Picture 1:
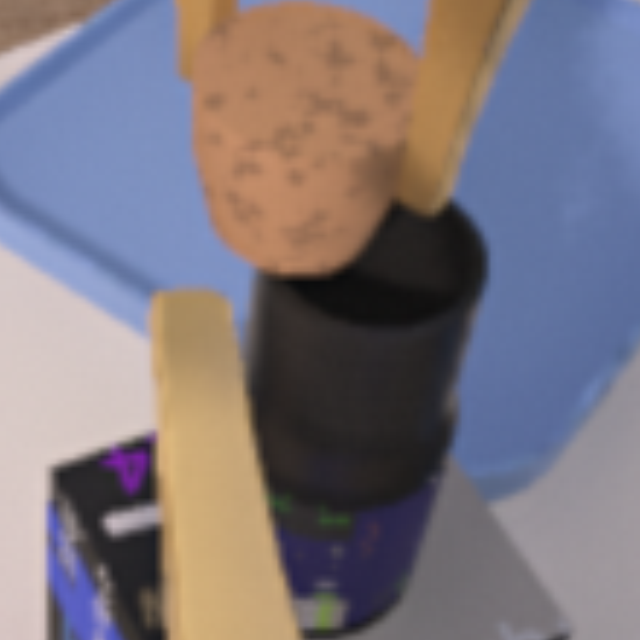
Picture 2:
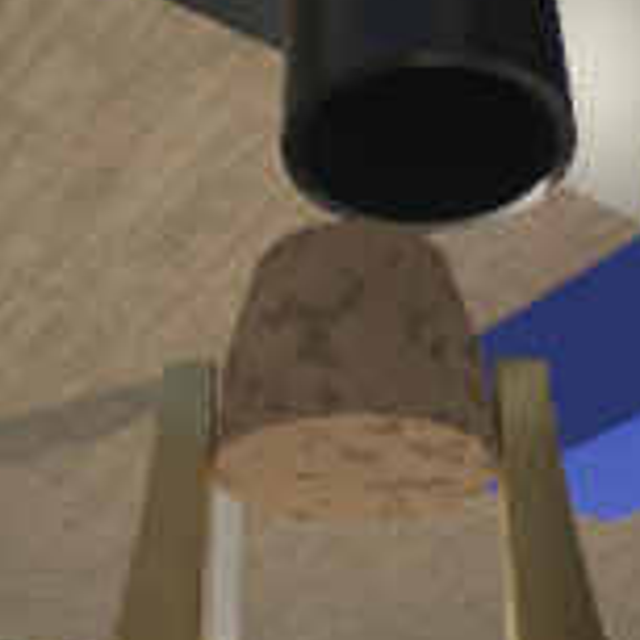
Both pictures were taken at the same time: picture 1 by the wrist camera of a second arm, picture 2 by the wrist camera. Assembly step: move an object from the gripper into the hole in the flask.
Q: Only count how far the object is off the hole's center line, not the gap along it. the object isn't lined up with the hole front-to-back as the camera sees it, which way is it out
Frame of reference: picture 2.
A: back, away from the camera
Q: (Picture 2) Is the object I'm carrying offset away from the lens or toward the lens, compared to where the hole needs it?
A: It's offset away from the lens.
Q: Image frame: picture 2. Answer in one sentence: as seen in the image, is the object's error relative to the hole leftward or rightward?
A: Its error is leftward.
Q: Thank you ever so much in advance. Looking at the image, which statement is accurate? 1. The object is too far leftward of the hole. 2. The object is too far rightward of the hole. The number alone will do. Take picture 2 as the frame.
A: 1
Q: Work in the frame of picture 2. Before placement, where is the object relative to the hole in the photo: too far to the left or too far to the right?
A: It's too far to the left.
